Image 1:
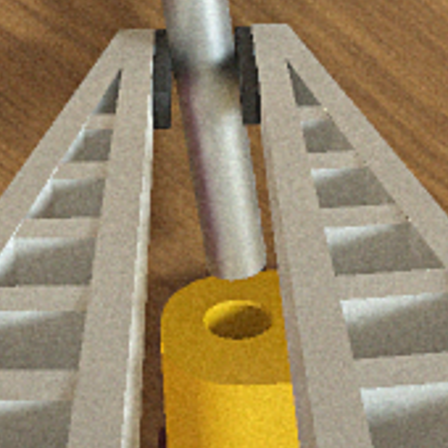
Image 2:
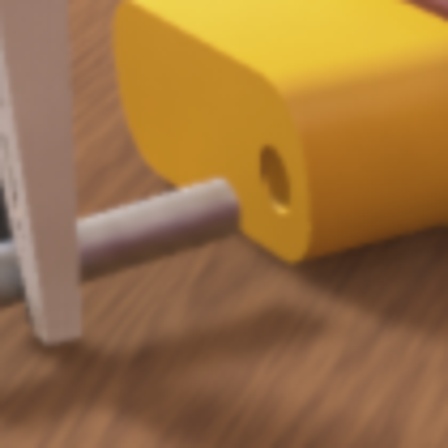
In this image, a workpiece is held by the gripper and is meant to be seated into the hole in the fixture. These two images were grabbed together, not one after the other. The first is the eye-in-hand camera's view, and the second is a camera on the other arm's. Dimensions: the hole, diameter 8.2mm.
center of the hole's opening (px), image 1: (238, 319)
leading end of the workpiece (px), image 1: (236, 263)
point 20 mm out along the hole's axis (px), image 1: (234, 187)
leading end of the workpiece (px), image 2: (226, 207)
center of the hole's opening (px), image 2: (275, 178)
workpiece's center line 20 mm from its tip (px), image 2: (90, 249)
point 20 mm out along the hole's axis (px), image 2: (133, 212)
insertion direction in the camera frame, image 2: [0.84, -0.29, 0.46]
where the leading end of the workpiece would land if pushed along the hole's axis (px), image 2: (276, 195)
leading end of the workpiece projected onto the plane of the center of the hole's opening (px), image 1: (238, 309)

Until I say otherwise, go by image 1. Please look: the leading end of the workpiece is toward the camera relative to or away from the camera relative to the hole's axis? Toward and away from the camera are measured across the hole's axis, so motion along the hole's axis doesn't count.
away

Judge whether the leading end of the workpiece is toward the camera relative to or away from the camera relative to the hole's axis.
away

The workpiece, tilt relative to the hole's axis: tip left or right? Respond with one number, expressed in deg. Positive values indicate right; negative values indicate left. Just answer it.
6.4
